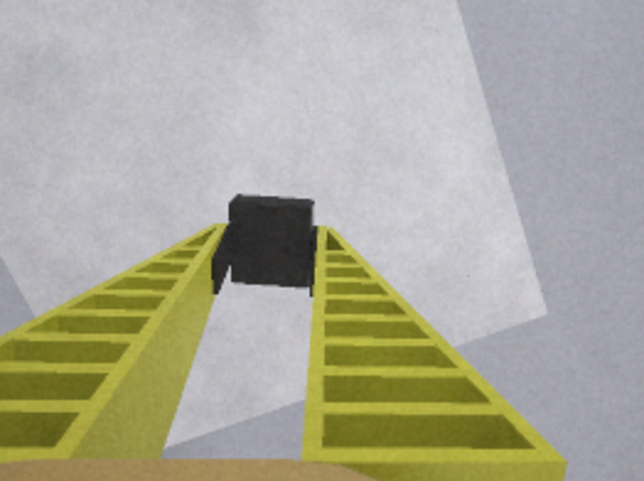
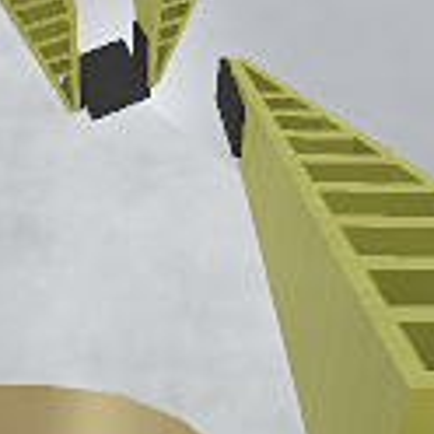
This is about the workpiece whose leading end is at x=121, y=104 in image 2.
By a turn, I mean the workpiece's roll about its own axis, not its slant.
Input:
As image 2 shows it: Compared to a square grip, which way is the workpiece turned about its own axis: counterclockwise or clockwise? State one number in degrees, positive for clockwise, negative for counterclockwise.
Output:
-6
